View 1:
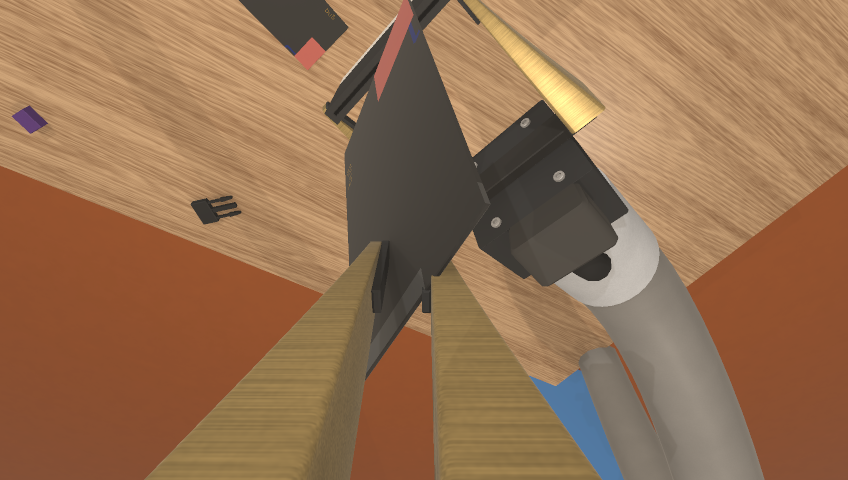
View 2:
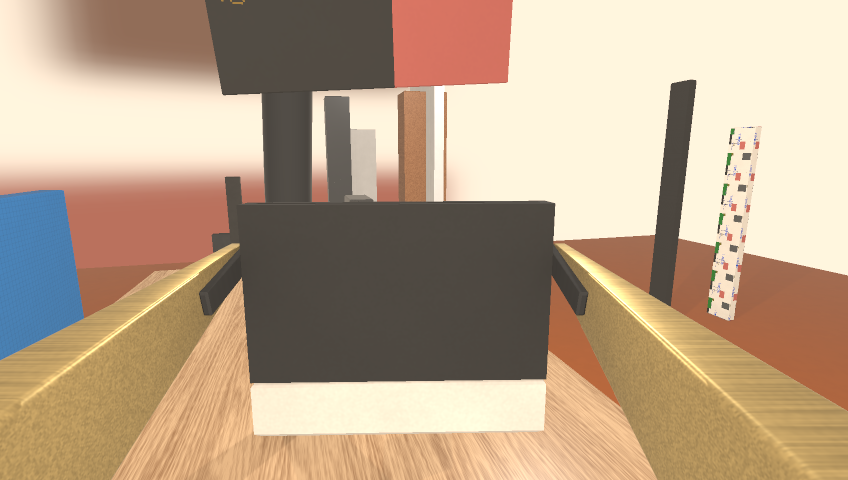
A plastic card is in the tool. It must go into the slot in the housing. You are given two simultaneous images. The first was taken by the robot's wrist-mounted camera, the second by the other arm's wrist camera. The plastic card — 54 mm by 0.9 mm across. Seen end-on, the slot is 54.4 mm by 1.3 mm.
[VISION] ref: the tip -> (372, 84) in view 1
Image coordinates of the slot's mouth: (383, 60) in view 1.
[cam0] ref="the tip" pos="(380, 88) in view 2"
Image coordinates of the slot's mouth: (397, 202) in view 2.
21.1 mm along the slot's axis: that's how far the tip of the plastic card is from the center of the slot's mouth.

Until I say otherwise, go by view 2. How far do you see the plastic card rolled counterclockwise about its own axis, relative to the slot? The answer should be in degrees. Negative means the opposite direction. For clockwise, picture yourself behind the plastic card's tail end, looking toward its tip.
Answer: 21
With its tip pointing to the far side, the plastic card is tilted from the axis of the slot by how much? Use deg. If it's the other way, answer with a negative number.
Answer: 13
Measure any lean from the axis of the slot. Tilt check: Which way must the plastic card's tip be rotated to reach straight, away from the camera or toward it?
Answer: The tip must be rotated 13° toward the camera.
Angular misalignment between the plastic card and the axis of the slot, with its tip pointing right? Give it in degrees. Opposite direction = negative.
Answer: 2
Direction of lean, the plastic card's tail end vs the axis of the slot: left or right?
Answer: left
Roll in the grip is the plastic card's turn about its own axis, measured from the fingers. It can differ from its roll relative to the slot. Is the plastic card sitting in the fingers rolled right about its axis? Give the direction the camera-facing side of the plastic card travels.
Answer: no
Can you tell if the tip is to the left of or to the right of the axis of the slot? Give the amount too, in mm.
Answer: left, 2.8 mm
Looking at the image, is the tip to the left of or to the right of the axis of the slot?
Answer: left
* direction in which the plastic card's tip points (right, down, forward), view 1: [-0.14, -0.71, 0.69]
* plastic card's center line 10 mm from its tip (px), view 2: (377, 27)
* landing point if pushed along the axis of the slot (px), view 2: (382, 202)
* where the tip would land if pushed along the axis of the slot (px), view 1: (378, 66)
